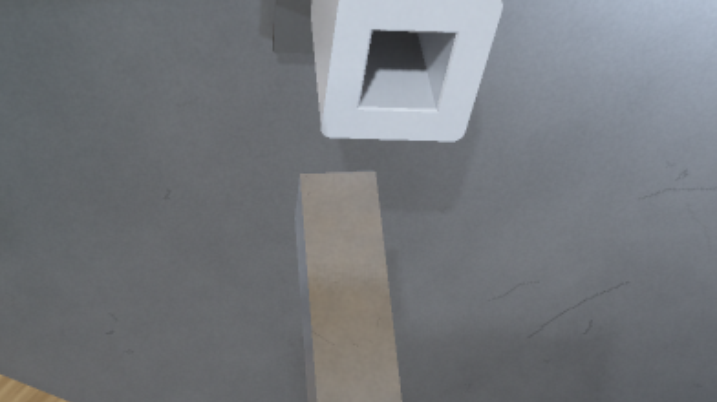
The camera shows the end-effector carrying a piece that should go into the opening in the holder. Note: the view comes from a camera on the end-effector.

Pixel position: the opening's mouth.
x=405, y=72
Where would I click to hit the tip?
x=333, y=192
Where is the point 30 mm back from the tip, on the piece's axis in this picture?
x=349, y=365
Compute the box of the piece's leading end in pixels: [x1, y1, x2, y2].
[298, 170, 370, 212]
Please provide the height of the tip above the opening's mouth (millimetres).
9.9 mm
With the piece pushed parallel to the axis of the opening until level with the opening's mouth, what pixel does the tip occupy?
x=329, y=154
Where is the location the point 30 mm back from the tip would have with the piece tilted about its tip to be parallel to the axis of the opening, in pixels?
x=347, y=332
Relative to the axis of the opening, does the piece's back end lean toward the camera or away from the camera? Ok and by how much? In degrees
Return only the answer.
Away, 16.5°
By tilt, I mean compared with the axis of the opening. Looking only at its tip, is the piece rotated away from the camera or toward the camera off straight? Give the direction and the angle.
Toward the camera, 16.5°
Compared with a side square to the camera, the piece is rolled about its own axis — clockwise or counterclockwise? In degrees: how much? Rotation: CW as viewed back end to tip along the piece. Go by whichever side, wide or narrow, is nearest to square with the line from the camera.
Clockwise, 9.6°
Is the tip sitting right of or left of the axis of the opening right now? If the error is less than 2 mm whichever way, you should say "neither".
Left
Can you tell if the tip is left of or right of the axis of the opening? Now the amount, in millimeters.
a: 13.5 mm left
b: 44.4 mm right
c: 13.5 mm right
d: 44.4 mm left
a
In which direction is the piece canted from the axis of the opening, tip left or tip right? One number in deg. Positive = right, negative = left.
1.7
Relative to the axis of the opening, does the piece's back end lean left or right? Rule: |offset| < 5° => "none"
none
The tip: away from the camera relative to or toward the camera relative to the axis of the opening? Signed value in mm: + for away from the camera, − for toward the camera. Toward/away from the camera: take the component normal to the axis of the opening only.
11.3
